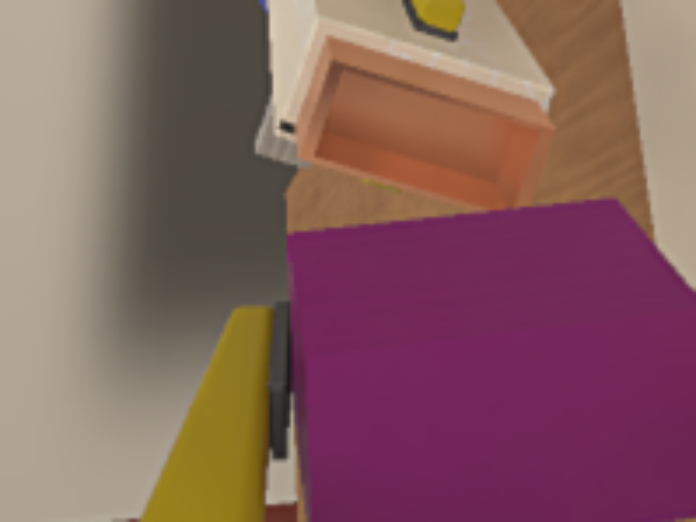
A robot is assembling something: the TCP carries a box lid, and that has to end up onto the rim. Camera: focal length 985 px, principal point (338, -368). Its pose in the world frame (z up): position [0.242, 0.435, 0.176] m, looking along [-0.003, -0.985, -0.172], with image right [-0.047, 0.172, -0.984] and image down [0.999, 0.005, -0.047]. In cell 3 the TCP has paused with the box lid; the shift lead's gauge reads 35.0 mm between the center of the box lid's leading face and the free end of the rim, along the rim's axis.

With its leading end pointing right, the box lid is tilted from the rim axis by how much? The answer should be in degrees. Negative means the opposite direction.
-4
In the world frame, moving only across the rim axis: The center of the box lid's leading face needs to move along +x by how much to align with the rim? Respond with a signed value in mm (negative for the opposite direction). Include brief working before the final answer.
Move right ≈ 3.0 mm, along [-0.36, 0.08, -0.93]
Move farther from the camera ≈ -1.1 mm, along [0.93, 0.03, -0.36]
x: 3.0 × -0.36 + -1.1 × 0.93 = -2.1 mm
Answer: -2.1
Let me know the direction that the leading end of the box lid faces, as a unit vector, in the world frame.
[0.09, -1.00, -0.05]
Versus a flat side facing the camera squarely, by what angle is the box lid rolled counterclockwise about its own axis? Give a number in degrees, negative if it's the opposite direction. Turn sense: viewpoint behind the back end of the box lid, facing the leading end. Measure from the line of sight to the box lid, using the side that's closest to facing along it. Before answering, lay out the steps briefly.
Across its leading end, its midline runs from (289, 318) to (619, 278)
Square to the camera, that would run from (303, 383) to (604, 216)
So it's rolled about 21° clockwise
Answer: -21
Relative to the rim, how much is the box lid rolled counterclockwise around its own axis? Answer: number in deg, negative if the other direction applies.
21
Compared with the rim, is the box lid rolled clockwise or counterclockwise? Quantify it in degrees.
21 degrees counterclockwise
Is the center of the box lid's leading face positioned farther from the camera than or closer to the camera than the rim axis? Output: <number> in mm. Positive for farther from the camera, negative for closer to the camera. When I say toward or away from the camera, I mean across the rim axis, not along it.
1.1
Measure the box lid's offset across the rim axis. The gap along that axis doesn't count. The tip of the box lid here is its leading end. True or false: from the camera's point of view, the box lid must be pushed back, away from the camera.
False
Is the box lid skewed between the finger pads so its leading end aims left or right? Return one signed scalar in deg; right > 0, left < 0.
-7
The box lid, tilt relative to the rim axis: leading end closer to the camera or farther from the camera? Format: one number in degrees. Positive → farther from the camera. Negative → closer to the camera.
4
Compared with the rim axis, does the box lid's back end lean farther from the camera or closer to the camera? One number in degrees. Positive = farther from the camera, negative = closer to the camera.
-4
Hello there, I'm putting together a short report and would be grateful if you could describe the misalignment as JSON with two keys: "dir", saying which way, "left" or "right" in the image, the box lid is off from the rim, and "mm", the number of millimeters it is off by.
{"dir": "left", "mm": 3.0}
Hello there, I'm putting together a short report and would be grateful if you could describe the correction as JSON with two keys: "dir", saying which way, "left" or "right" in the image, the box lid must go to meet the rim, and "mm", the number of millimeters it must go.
{"dir": "right", "mm": 3.0}
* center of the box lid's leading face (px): (458, 297)
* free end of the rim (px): (428, 143)
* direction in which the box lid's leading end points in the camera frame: [-0.13, 0.08, 0.99]
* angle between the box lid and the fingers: 8 degrees
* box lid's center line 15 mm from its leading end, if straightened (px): (485, 384)
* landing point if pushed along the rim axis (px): (413, 156)
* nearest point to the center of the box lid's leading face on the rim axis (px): (476, 281)
